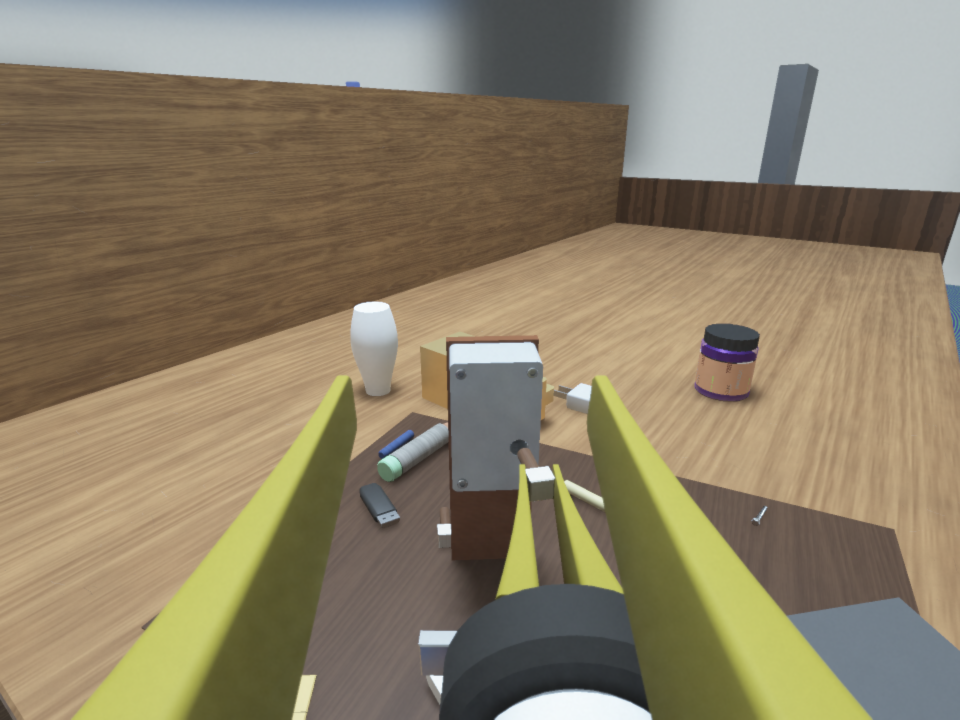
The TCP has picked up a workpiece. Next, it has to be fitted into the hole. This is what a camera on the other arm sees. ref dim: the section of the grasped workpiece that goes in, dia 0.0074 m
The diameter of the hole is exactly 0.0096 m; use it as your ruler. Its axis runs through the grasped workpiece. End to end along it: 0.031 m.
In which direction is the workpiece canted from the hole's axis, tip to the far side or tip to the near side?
near side
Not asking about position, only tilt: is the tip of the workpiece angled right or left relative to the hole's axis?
left
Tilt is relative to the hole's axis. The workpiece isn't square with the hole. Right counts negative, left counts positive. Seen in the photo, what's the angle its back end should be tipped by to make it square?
8°
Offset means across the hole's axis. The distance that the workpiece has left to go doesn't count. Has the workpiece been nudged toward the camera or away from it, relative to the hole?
Toward it
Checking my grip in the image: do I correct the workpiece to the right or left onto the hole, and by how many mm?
Left, 2.0 mm
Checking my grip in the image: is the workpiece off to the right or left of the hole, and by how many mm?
Right, 2.0 mm
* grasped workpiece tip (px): (524, 454)
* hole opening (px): (518, 448)
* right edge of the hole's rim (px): (527, 446)
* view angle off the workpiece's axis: 36°
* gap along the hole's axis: 13.4 mm
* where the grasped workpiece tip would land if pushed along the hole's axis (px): (520, 440)
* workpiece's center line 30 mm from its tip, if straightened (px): (532, 489)
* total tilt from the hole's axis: 8°
